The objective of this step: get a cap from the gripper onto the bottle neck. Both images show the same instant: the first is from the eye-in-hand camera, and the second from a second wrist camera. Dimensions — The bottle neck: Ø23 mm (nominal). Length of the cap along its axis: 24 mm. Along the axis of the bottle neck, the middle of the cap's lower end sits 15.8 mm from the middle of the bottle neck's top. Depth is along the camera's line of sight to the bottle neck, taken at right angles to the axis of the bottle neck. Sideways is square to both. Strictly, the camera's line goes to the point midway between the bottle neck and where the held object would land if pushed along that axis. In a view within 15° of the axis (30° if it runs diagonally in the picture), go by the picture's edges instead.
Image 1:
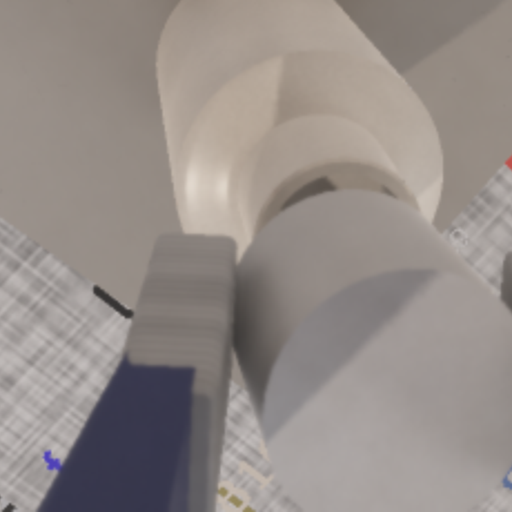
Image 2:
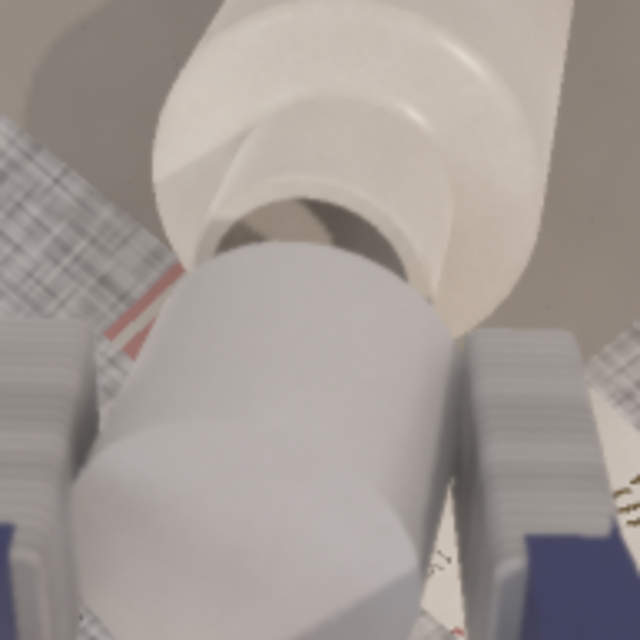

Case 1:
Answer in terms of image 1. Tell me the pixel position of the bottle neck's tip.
(339, 241)
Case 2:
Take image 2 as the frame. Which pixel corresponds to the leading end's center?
(308, 380)
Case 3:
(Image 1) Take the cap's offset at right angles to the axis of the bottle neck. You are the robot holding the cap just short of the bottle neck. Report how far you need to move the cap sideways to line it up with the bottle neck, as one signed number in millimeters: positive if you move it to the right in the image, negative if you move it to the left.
+2.6 mm
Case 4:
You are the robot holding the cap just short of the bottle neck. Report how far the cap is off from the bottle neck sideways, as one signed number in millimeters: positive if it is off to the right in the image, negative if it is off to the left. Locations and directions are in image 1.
-2.6 mm
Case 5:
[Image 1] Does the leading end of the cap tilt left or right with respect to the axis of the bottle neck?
Left
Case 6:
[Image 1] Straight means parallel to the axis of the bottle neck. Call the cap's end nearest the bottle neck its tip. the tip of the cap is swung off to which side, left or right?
left
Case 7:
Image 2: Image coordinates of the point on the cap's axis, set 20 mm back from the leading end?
(253, 531)
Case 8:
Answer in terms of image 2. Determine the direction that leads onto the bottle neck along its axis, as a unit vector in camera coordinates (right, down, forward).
[0.16, -0.59, 0.79]
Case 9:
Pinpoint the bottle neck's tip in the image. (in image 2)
(308, 291)
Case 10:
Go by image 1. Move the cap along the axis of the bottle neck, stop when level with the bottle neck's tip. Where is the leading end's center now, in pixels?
(319, 244)
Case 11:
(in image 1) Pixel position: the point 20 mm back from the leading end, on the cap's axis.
(390, 383)
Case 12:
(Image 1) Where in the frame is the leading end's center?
(343, 301)
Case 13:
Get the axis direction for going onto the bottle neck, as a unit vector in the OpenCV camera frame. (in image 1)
[-0.17, -0.20, 0.96]
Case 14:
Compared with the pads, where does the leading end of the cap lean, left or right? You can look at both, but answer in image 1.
Left
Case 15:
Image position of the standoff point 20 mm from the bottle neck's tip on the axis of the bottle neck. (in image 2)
(267, 406)
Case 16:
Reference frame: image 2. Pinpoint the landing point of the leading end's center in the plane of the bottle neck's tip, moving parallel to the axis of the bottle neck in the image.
(338, 290)
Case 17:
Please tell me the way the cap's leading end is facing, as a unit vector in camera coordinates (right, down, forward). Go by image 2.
[0.19, -0.64, 0.74]
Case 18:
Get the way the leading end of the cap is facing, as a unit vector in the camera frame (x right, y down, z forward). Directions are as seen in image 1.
[-0.21, -0.13, 0.97]
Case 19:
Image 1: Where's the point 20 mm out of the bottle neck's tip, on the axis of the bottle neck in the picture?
(374, 315)
